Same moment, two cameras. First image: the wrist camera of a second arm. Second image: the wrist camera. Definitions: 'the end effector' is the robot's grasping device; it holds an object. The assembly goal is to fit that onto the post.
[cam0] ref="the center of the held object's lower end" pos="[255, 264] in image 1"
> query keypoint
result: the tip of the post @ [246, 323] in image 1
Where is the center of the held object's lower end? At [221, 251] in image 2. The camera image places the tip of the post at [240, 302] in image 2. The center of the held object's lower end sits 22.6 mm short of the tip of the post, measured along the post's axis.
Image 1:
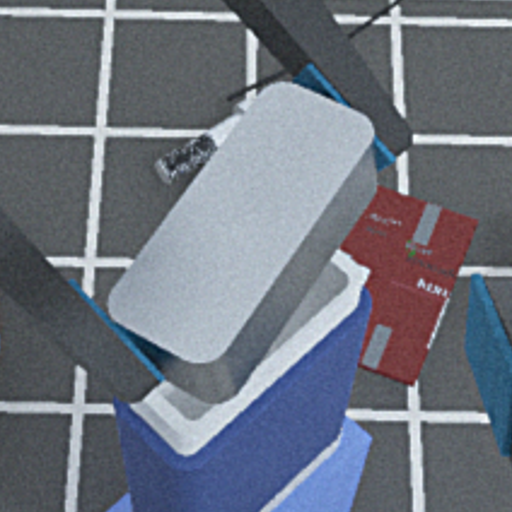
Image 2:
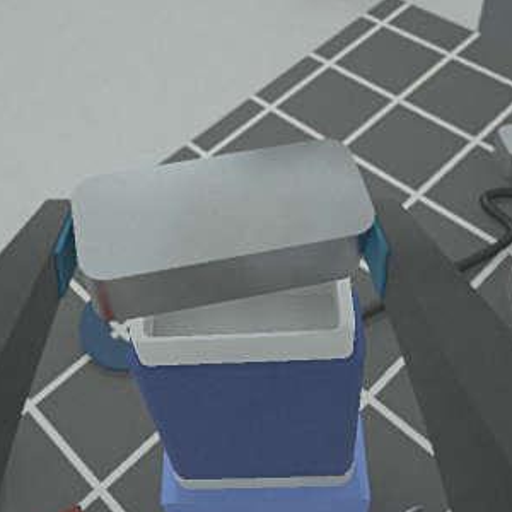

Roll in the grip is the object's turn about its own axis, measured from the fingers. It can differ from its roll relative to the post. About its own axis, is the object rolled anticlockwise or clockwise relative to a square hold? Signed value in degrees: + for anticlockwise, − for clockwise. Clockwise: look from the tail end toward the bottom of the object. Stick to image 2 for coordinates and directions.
12
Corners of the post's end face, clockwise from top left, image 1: [117, 374], [302, 217], [369, 275], [185, 440]
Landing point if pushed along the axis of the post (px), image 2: [230, 304]
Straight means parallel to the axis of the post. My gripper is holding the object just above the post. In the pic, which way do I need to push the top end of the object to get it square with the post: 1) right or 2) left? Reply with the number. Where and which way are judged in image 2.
2
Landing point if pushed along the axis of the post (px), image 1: [252, 315]
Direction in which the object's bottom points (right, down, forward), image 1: [0.14, 0.45, 0.88]
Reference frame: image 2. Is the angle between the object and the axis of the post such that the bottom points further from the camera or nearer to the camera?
Further
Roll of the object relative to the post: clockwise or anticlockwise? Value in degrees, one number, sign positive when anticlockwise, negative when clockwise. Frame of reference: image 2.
12
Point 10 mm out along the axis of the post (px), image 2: [237, 280]
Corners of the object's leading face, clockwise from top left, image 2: [83, 229], [333, 185], [365, 275], [95, 326]
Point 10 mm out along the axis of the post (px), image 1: [247, 302]
